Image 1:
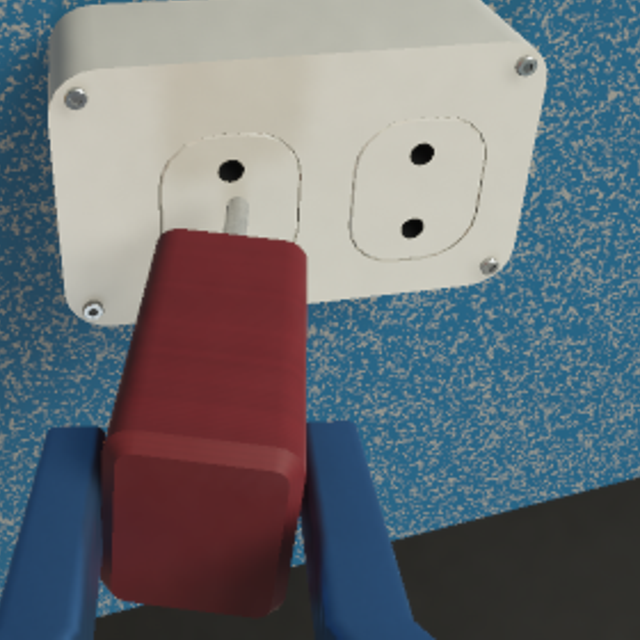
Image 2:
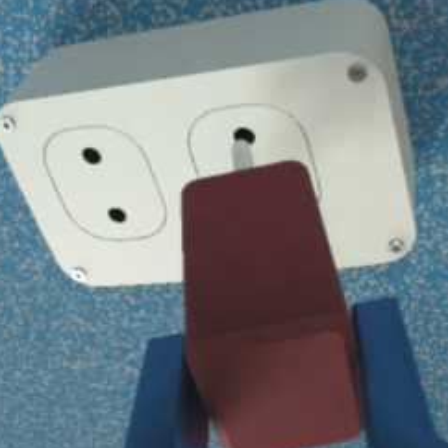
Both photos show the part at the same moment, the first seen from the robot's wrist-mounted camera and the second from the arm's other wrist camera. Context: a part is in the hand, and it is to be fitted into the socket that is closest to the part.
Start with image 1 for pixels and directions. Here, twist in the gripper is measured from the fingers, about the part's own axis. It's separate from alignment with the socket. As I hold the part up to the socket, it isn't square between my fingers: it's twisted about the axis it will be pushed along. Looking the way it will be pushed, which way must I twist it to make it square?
Counterclockwise
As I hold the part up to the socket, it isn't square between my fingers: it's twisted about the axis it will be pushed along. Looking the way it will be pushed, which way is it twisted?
Clockwise
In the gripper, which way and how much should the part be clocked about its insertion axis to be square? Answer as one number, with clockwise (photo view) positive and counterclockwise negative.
-4°
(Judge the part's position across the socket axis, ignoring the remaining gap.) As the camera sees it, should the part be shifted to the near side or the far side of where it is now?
the near side
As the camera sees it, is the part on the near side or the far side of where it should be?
the far side
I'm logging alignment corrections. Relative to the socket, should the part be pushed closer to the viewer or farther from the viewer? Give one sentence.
It should be pushed closer to the viewer.
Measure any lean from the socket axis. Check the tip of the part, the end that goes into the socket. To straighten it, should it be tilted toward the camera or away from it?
Toward the camera
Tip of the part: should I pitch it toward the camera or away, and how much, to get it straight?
Toward, 5°
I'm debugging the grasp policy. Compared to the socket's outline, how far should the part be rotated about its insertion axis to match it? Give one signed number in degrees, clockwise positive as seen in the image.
-4°
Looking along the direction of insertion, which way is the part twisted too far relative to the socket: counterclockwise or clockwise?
clockwise
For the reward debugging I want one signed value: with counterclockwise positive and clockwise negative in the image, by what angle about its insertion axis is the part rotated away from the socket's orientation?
-4°
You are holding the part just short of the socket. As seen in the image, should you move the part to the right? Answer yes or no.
Yes
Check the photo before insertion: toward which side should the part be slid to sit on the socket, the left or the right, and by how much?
The right, 1.2 mm
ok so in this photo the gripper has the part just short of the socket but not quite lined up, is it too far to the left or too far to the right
too far to the left
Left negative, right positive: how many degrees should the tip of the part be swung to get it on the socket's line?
-14°
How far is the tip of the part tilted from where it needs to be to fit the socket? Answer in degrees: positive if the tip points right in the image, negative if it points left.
+14°
